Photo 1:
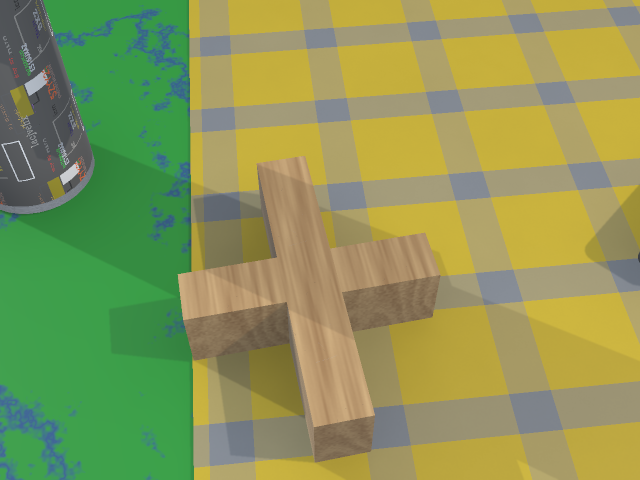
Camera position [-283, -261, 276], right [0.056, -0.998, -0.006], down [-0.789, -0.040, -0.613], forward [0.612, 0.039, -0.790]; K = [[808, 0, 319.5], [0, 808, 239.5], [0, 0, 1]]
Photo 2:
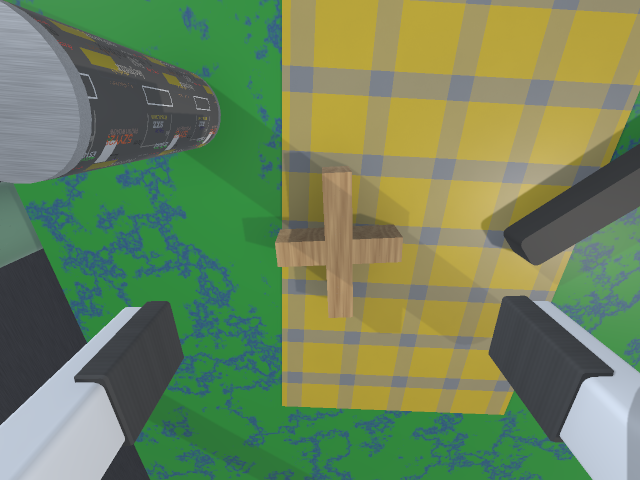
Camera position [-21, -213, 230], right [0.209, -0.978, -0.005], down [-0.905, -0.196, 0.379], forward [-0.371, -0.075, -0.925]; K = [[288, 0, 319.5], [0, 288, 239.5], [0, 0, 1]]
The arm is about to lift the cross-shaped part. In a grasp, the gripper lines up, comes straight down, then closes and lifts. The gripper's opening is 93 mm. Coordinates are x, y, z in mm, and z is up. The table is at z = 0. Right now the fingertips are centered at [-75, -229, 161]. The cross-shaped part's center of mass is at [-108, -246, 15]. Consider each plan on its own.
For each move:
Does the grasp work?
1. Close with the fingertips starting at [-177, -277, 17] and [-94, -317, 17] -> No.
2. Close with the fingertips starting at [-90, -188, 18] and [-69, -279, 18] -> Yes.
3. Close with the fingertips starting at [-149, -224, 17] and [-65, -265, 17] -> Yes.
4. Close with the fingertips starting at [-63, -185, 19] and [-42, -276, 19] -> Yes.
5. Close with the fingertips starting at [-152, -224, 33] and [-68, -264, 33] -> No.
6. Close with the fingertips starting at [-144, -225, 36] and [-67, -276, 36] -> No.
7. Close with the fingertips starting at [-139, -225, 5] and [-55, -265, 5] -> Yes.
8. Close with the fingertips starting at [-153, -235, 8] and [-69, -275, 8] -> Yes.
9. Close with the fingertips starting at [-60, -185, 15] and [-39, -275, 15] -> Yes.
